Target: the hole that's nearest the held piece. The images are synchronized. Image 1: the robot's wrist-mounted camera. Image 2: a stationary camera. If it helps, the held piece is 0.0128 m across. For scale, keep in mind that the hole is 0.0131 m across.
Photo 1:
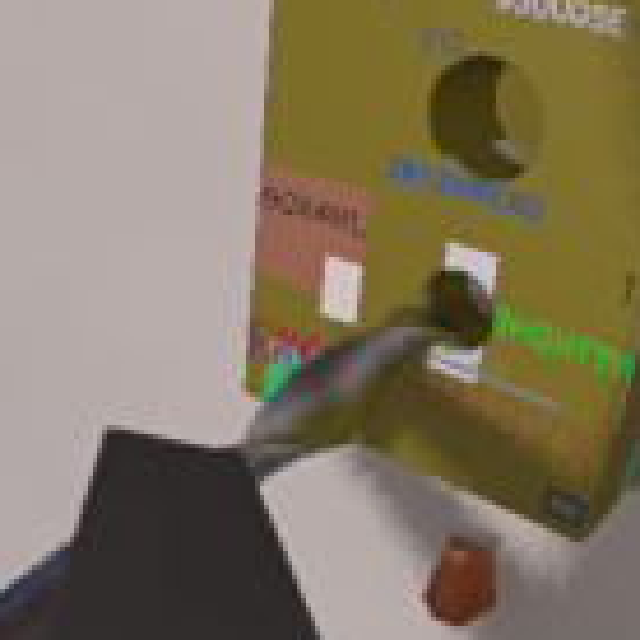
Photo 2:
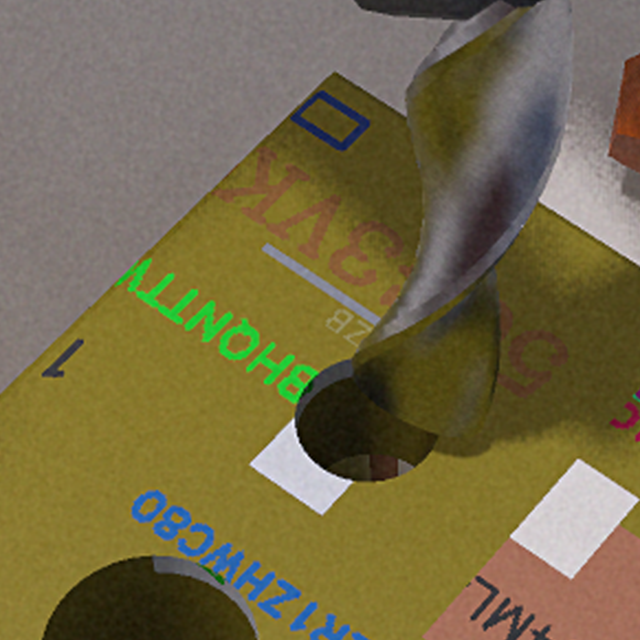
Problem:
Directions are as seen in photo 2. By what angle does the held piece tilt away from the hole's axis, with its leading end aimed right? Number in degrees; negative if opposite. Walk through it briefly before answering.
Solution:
Leading end at (417, 399)
30 mm back along its center line: (474, 158)
If it were straight, that would be at (417, 195)
The difference has a component of 58.0 px right
At about 12.74 px/mm, that's 58.0 / 12.74 = 4.6 mm
Its tail end leans asin(4.6 / 30) = 9° that way, so its leading end points left
Answer: -9
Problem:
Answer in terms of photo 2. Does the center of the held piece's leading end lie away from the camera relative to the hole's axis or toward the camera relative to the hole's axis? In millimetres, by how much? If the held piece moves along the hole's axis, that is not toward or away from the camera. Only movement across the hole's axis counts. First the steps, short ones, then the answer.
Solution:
Photo 2: leading end at (417, 399), hole at (368, 418)
Photo 1: leading end at (421, 325), hole at (456, 311)
Let g be the gap along the axis, d the offset away from photo 2's camera, and s the offset to the right in photo 2
s ≈ 4.4 mm
In photo 2 it looks 1.5 mm out along the axis: 0.52 g + 0.85 d - 0.01 s = 1.5
In photo 1 it looks -0.8 mm across the axis (down is positive): 1.0 d - 0.08 s = -0.8
Solving: g = 3.7 mm, d = -0.4 mm
Answer: 0.4 mm toward
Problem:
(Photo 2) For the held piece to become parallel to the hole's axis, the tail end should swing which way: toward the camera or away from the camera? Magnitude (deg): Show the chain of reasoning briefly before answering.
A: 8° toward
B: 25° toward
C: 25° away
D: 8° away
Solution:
Leading end at (417, 399)
30 mm back along its center line: (474, 158)
If it were straight, that would be at (417, 195)
The difference has a component of 41.3 px away from the camera
At about 10.31 px/mm, that's 41.3 / 10.31 = 4.0 mm
Its tail end leans asin(4.0 / 30) = 8° that way, so its leading end points toward the camera
Answer: A
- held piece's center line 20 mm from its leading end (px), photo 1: (343, 389)
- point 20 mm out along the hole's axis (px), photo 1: (388, 349)
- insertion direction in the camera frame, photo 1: [0.68, -0.38, 0.63]
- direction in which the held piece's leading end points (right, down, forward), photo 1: [0.70, -0.52, 0.49]
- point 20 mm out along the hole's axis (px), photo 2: (364, 291)
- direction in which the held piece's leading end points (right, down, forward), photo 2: [-0.20, 0.62, 0.76]
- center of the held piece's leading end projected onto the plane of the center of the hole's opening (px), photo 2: (417, 421)
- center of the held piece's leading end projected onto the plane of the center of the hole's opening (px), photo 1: (433, 318)
